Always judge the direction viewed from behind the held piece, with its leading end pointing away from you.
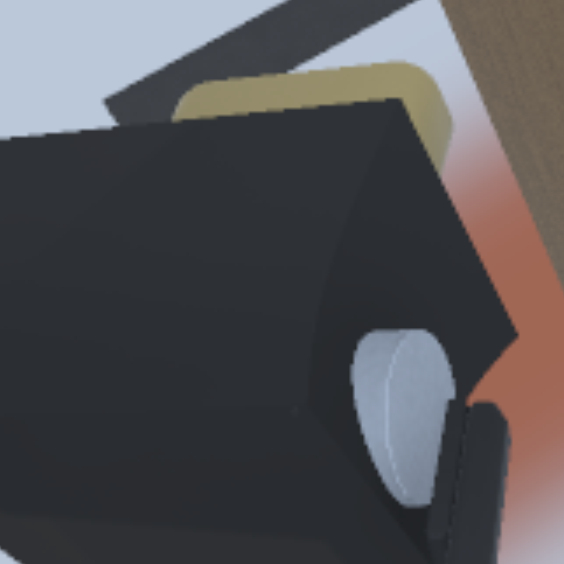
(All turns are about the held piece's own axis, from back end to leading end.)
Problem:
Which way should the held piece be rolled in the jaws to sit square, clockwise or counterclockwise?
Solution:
Clockwise
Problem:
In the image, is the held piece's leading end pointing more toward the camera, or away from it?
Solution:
Away
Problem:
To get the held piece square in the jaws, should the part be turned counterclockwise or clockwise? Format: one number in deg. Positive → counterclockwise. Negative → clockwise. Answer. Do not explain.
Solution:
-11
